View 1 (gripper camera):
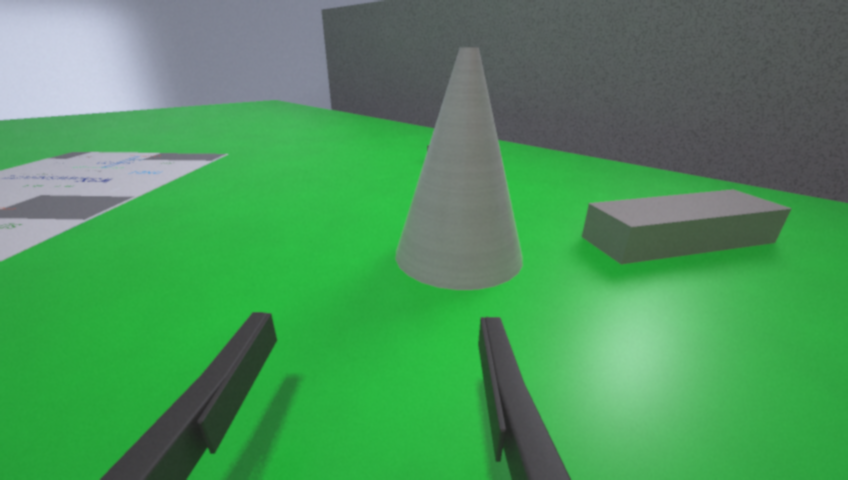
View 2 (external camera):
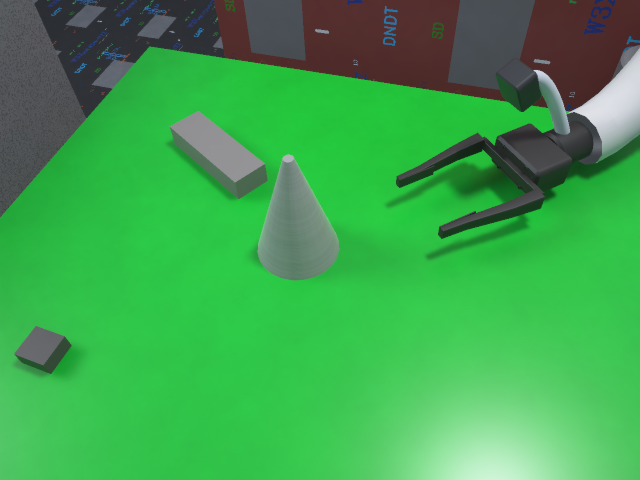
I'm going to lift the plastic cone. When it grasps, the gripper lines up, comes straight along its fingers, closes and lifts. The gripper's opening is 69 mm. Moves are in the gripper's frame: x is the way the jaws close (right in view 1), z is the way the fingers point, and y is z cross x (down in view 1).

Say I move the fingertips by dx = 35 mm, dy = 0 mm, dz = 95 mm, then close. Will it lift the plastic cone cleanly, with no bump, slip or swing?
No.

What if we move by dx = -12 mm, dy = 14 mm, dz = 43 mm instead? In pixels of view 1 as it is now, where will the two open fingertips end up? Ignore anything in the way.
(290, 289) and (440, 292)

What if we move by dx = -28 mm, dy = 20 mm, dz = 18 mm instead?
(233, 336) and (402, 340)

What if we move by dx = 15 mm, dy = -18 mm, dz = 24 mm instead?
(331, 247) and (515, 250)

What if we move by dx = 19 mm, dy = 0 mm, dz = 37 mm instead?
(352, 270) and (514, 273)
